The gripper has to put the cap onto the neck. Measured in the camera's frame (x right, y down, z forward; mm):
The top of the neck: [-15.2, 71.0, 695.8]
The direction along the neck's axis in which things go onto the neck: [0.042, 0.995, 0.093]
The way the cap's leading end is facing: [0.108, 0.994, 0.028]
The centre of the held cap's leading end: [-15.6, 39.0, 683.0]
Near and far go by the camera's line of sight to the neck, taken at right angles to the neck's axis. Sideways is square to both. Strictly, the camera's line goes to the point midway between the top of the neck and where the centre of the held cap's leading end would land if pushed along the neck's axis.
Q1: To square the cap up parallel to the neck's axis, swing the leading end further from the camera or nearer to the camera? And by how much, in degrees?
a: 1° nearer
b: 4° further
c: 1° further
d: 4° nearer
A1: b
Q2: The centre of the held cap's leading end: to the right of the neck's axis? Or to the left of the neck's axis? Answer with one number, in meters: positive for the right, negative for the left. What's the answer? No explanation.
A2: 0.0007
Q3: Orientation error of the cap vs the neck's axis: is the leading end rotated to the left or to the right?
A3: right
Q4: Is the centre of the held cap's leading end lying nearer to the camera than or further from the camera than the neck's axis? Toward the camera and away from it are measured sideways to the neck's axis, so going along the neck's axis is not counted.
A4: nearer
